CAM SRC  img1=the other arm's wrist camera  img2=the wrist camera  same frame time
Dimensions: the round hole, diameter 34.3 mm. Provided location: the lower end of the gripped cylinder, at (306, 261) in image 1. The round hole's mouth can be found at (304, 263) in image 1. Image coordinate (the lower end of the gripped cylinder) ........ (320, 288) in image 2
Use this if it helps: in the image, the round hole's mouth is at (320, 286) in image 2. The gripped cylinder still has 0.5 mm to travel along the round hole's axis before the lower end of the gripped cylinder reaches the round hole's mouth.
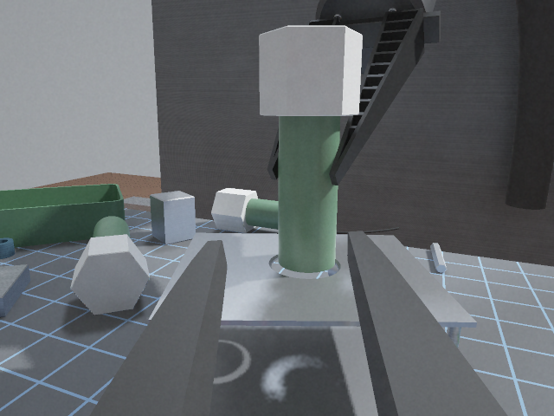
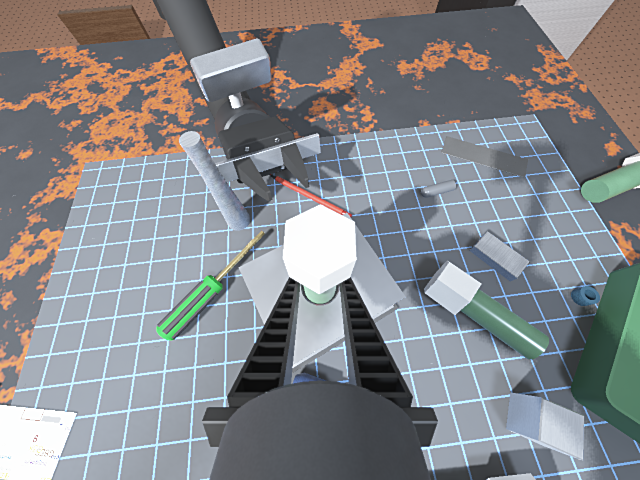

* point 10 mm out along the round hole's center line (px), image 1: (305, 245)
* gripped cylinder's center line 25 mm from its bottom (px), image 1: (307, 214)
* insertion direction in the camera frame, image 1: [-0.02, 0.97, 0.25]
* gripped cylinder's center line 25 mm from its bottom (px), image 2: (320, 280)
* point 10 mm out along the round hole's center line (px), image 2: (319, 283)
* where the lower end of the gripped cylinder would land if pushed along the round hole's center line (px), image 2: (320, 288)
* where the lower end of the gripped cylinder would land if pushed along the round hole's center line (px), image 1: (306, 262)
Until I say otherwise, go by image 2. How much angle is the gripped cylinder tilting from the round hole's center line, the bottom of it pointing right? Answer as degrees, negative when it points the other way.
-1
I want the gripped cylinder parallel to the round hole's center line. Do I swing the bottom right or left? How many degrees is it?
1° right
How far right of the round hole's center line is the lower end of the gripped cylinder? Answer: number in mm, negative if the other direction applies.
0
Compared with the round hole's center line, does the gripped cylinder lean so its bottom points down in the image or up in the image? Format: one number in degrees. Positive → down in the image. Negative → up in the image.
0
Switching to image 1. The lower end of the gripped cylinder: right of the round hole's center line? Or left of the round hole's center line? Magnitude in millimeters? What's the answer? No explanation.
1 mm right
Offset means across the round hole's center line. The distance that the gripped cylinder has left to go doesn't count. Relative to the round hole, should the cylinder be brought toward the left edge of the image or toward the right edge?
It should be brought toward the left edge.
